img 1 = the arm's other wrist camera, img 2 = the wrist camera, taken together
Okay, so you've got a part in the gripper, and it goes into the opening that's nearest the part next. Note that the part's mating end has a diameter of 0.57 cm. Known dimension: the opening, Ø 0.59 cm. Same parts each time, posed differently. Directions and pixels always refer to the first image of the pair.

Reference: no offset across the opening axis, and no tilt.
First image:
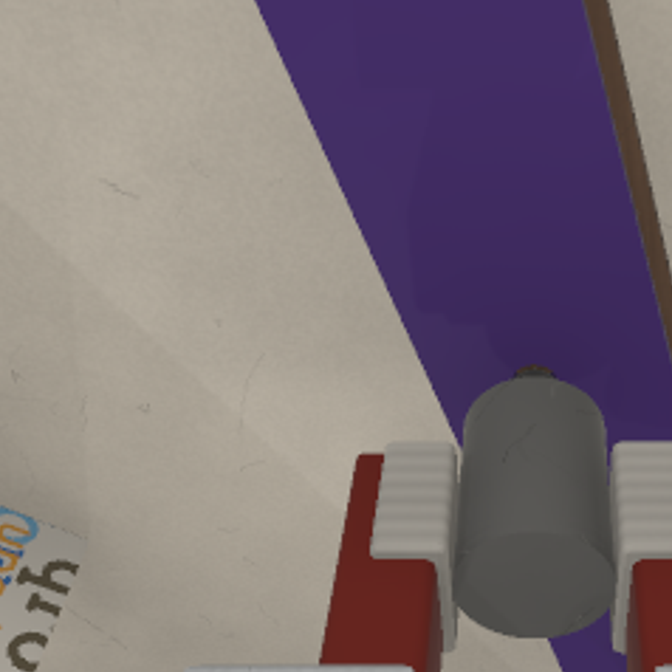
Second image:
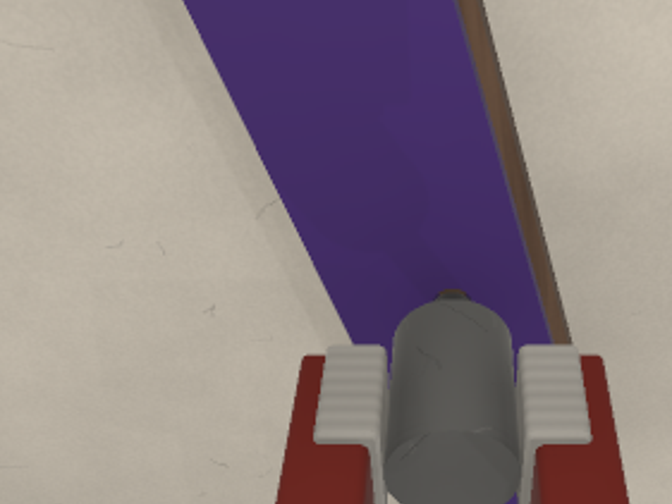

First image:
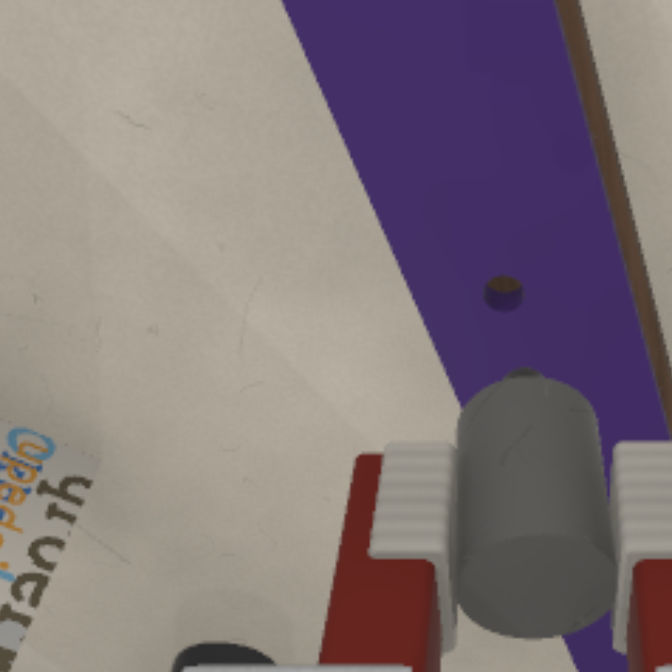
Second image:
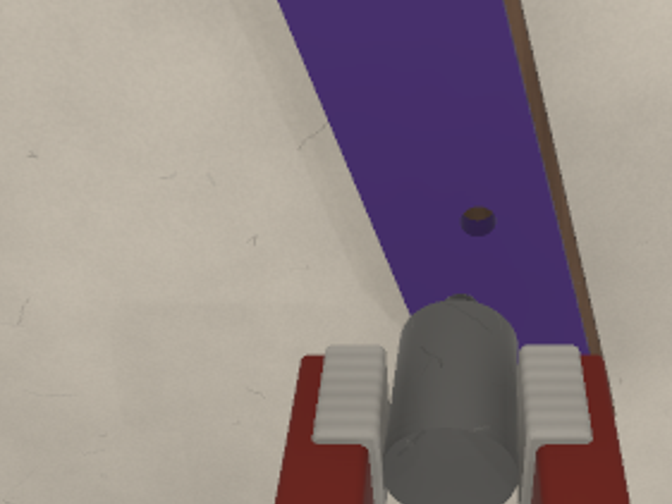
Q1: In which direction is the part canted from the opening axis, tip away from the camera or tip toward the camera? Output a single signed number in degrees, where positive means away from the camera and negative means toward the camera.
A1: -1
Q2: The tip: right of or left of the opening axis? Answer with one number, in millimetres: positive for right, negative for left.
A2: 2.9
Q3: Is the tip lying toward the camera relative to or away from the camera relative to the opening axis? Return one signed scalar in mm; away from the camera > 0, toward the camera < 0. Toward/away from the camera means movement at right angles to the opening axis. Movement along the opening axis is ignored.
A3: -1.0
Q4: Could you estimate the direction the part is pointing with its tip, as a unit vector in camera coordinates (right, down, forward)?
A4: [-0.05, -0.71, 0.70]

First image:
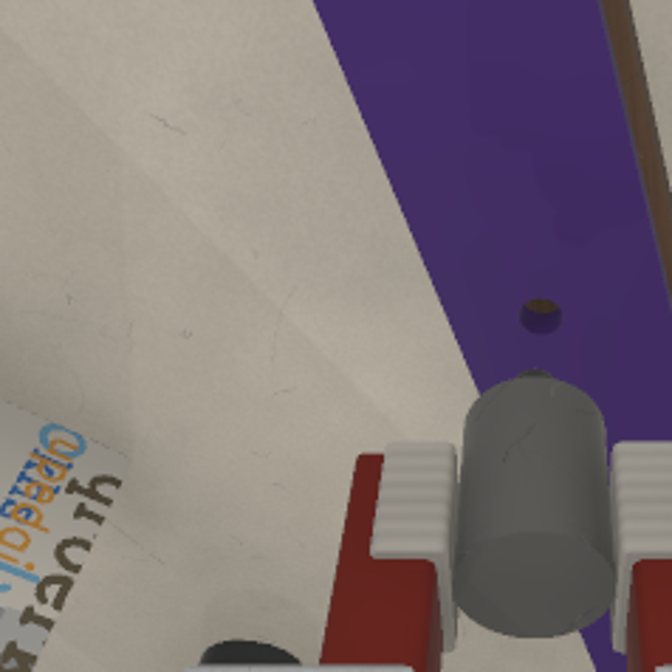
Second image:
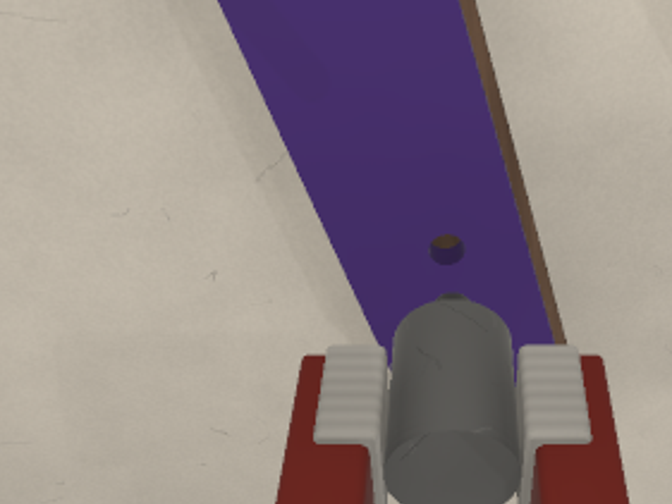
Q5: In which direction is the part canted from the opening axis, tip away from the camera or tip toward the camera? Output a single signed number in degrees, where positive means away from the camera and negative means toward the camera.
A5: 2
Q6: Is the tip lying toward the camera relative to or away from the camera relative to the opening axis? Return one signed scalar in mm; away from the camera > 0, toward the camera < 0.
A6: -0.1
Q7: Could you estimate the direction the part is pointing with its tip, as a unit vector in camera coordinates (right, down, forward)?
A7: [0.00, -0.70, 0.71]

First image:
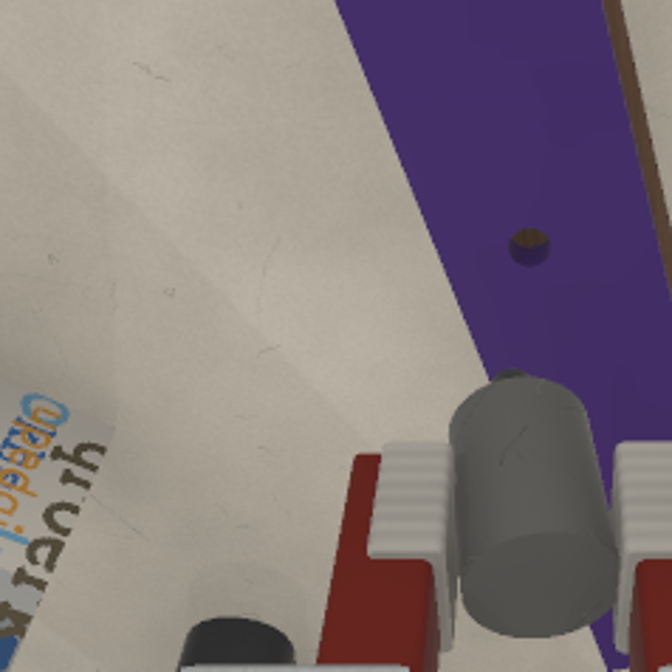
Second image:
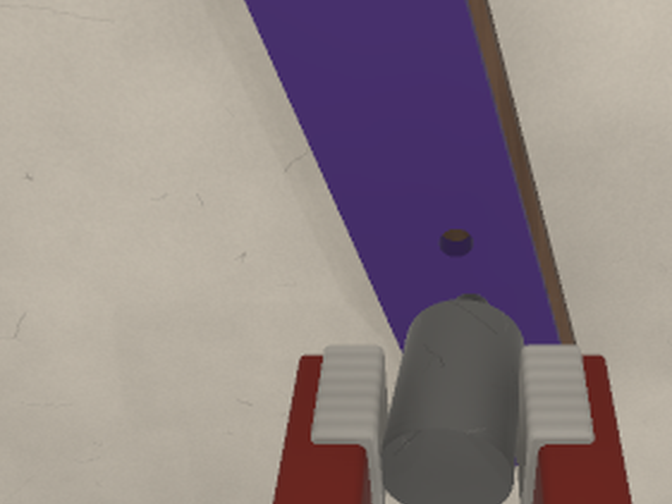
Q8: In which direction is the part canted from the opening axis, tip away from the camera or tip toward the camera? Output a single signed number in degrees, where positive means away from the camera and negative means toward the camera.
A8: 0
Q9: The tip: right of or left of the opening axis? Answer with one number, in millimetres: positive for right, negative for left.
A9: -2.0
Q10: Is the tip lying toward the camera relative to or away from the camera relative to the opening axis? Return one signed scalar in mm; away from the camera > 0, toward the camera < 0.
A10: 5.2
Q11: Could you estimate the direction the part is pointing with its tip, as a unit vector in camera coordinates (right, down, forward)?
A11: [-0.11, -0.70, 0.70]

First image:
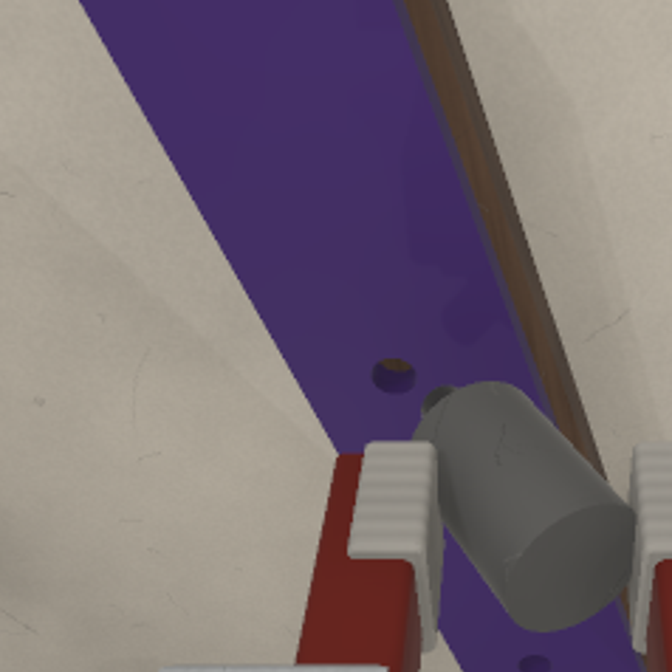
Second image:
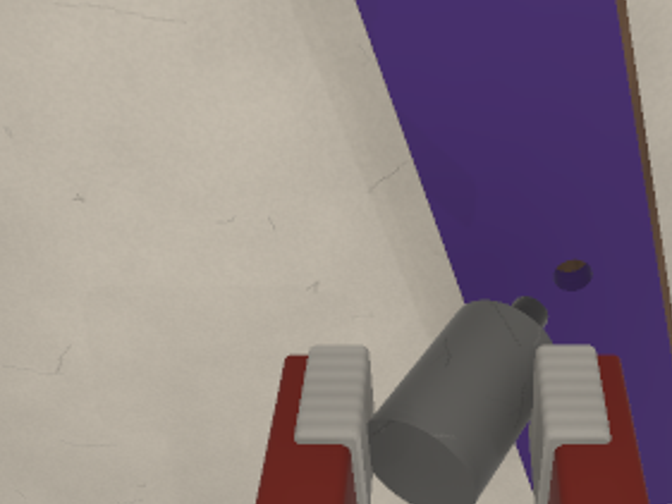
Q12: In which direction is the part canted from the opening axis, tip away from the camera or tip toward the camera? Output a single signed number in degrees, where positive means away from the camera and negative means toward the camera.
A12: 9
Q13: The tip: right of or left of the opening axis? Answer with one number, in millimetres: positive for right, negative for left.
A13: 6.3
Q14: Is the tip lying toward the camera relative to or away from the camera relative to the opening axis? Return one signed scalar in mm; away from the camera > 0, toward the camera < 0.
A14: -2.3
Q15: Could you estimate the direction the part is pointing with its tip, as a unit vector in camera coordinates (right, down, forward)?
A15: [-0.48, -0.58, 0.66]

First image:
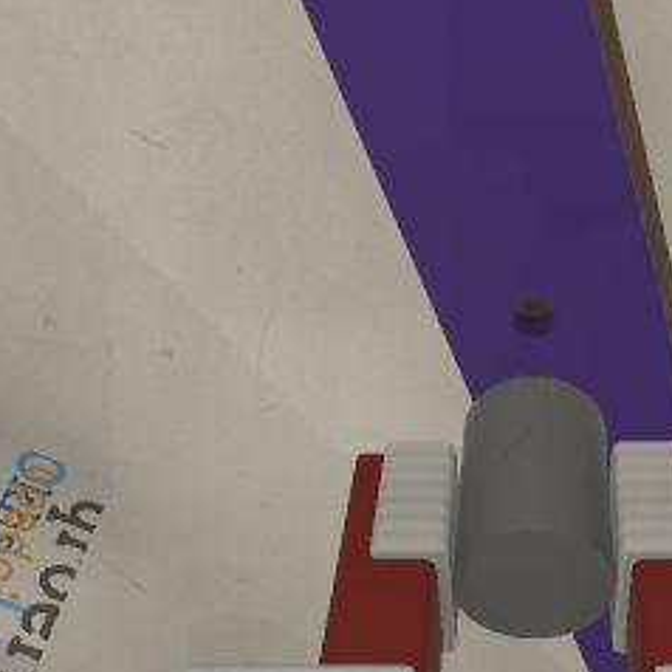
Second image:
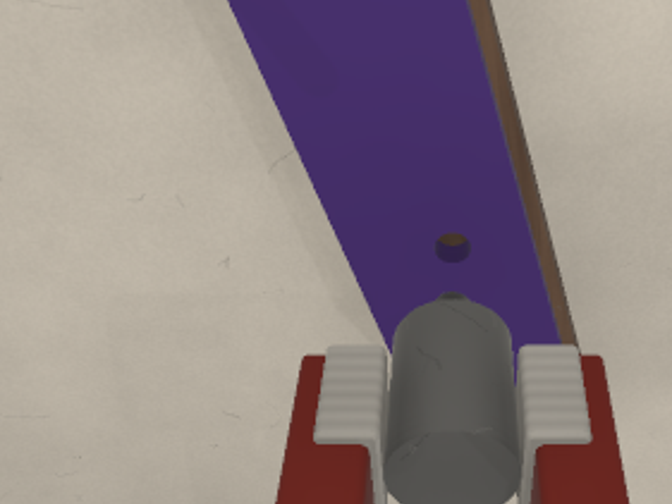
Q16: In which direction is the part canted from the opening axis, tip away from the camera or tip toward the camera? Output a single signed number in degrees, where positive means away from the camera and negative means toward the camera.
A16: 0
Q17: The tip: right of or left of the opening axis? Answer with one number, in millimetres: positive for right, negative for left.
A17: 0.1
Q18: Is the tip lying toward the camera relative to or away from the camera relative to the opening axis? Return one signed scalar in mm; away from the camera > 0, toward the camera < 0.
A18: 0.0
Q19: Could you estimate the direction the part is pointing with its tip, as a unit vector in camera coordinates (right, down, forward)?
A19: [0.00, -0.70, 0.72]
